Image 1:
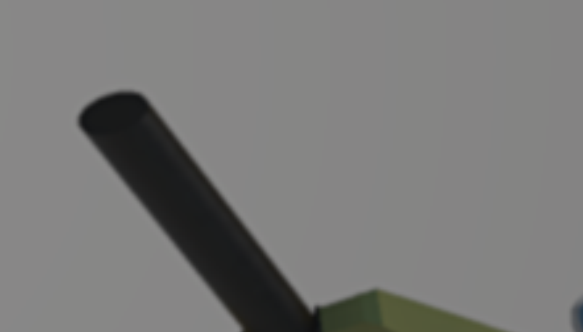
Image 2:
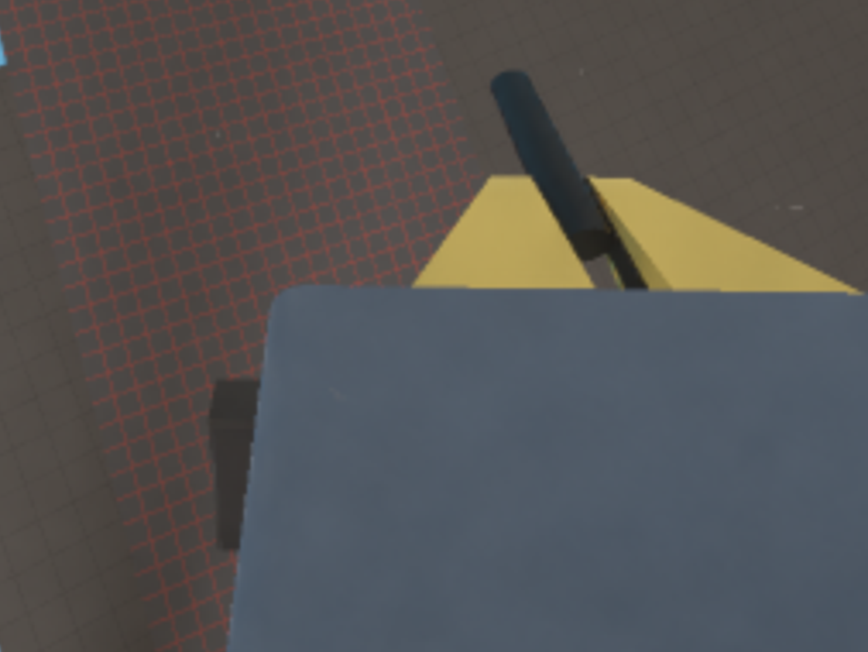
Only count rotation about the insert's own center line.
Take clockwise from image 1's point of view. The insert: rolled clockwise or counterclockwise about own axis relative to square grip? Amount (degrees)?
18 degrees clockwise
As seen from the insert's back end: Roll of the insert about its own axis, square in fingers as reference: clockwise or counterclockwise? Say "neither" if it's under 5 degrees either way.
Counterclockwise
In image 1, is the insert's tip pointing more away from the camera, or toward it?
Toward
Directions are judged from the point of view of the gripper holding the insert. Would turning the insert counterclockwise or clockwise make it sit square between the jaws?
Clockwise
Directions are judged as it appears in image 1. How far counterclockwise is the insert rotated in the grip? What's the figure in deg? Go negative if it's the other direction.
-18
